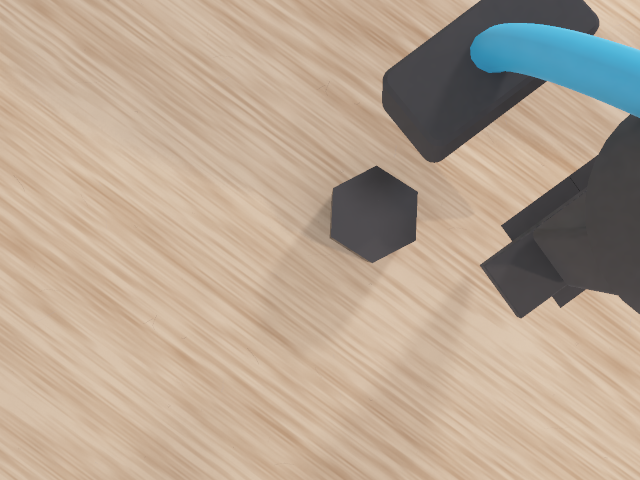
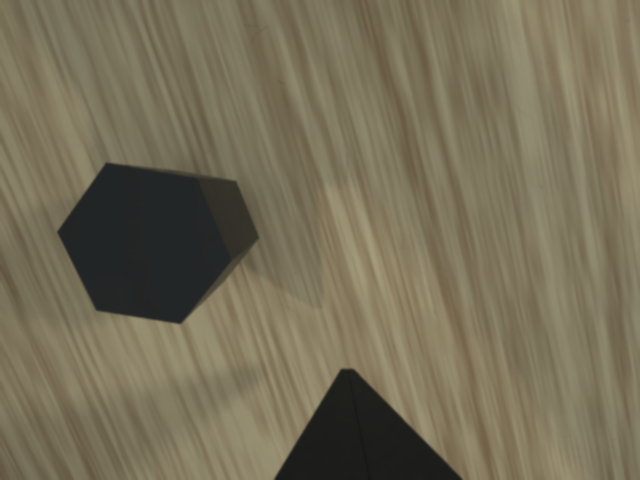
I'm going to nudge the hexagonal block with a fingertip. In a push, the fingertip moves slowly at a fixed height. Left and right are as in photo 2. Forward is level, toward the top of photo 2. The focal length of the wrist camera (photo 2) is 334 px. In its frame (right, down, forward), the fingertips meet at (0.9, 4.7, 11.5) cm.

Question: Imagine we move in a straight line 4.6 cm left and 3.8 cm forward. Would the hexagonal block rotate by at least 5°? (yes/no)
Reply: no

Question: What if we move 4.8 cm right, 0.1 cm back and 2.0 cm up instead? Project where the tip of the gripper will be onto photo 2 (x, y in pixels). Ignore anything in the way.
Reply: (520, 419)

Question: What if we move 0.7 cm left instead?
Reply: (325, 375)

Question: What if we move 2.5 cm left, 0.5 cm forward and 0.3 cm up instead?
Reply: (273, 366)
